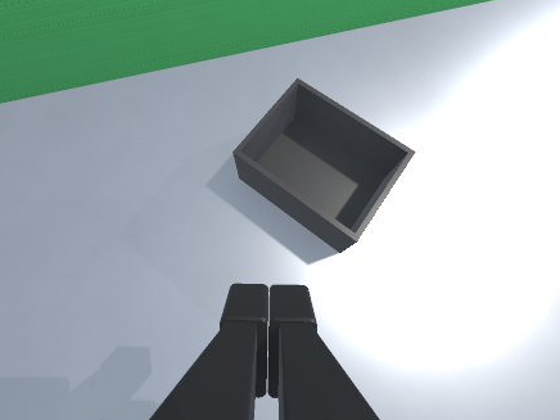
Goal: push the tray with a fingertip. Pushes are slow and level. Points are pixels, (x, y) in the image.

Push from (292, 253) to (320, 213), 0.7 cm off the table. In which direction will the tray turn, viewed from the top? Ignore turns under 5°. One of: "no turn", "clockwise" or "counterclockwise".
counterclockwise
